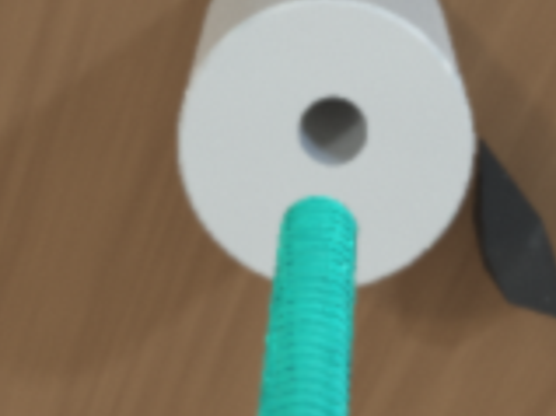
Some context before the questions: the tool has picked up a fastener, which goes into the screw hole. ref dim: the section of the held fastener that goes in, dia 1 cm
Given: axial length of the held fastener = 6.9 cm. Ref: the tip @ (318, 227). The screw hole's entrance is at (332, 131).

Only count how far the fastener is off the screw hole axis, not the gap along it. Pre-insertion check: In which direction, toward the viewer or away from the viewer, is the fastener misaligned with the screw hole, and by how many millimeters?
Toward the viewer, 3.3 mm
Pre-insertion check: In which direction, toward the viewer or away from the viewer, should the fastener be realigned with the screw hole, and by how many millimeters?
Away from the viewer, 3.3 mm
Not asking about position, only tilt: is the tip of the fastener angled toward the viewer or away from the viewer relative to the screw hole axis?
toward
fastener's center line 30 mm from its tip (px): (305, 382)
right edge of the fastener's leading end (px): (356, 228)
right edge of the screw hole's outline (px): (367, 131)
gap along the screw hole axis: 45.6 mm
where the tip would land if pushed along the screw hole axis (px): (319, 110)
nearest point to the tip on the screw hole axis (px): (335, 251)
